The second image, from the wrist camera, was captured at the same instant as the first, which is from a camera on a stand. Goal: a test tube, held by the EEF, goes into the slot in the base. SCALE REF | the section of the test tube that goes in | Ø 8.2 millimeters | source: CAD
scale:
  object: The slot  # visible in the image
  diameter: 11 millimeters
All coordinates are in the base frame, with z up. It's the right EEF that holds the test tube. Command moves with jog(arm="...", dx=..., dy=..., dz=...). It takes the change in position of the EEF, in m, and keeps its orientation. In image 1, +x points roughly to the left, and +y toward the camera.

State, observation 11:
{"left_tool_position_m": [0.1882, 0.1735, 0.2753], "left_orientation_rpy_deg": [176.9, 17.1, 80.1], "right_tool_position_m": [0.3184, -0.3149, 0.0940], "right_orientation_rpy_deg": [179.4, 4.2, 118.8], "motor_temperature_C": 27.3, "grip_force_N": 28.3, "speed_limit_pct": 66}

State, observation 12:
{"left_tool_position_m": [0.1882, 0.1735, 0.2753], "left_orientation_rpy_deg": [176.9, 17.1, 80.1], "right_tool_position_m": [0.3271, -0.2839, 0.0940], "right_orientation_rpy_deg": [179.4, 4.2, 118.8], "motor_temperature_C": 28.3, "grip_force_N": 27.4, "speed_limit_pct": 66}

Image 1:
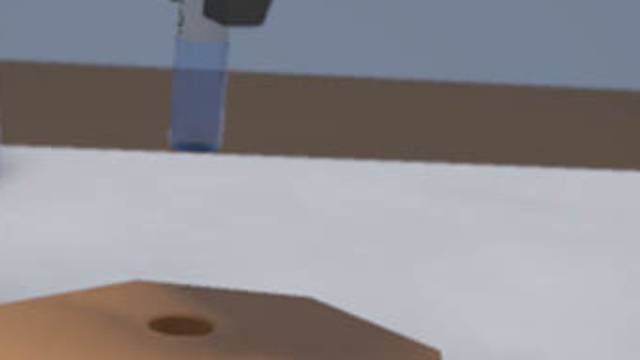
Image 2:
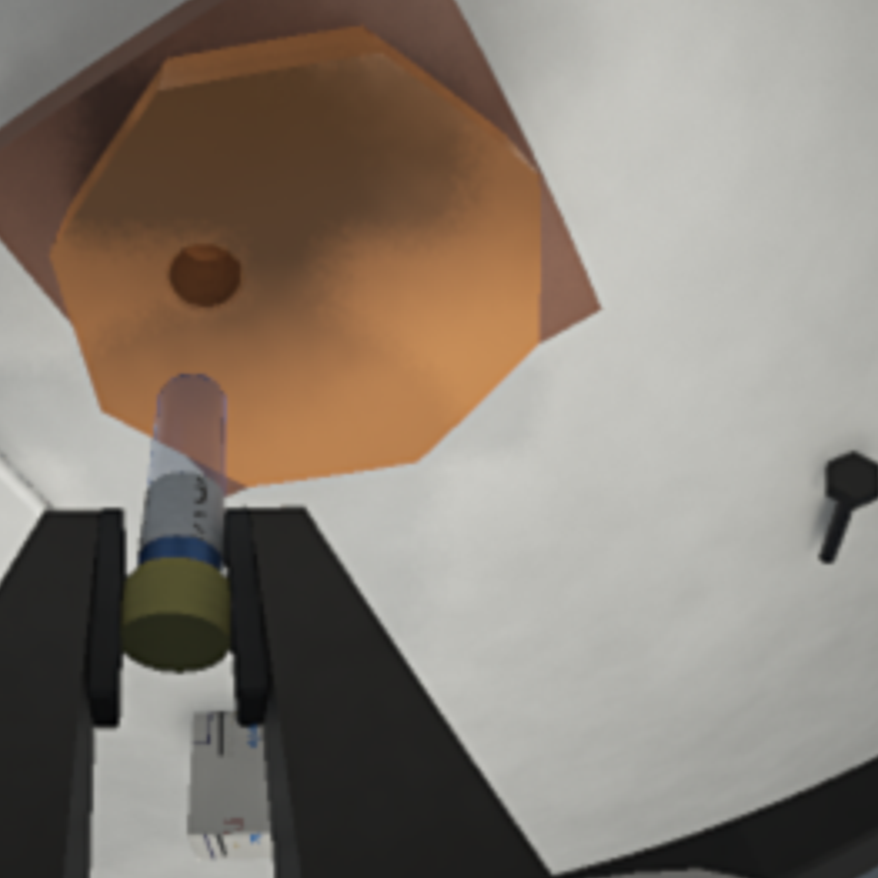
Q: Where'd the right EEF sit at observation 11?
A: [0.3184, -0.3149, 0.0940]
